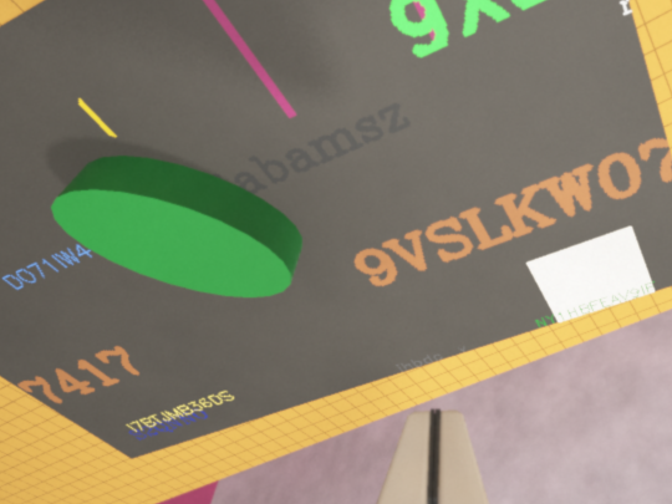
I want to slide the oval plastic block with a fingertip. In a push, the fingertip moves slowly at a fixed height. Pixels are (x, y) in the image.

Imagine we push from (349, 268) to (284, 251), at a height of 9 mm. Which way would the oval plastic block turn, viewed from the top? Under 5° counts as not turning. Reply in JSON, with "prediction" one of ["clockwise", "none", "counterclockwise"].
{"prediction": "none"}
